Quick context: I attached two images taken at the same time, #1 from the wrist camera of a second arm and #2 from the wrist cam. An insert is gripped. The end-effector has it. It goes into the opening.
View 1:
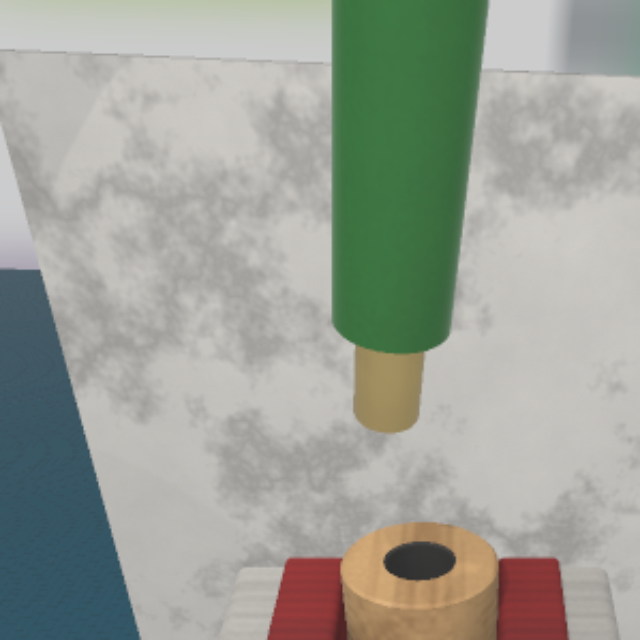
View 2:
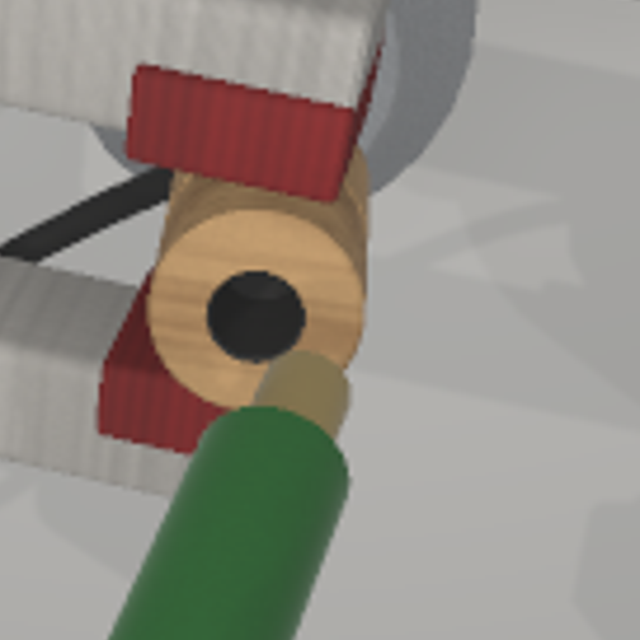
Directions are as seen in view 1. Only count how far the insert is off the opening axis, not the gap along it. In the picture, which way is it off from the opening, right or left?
left
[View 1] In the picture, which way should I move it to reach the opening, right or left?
right
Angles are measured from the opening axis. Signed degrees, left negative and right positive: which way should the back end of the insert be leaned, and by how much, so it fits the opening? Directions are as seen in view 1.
-6°
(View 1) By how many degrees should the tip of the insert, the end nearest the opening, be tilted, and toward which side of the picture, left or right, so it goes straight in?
6° to the right
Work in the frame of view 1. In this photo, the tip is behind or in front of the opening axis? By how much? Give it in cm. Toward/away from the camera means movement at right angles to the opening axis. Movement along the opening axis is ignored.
Behind, 0.53 cm
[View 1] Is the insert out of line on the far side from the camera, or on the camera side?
On the far side from the camera, 5.3 mm.
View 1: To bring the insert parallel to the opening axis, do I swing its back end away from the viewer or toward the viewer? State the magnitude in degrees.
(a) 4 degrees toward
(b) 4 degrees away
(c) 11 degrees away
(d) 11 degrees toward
c
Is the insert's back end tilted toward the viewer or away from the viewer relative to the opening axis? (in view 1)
Toward
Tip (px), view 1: (386, 414)
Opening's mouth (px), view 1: (419, 560)
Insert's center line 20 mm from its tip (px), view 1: (396, 245)
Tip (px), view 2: (307, 388)
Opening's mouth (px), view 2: (255, 317)
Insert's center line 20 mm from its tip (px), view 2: (245, 537)
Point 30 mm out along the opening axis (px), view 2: (233, 497)
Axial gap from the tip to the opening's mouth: 1.74 cm
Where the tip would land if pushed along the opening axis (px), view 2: (315, 290)
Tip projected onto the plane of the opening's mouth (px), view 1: (394, 540)
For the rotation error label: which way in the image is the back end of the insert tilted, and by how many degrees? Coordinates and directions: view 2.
Left, 11°
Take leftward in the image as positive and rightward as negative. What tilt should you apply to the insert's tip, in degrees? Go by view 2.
11°
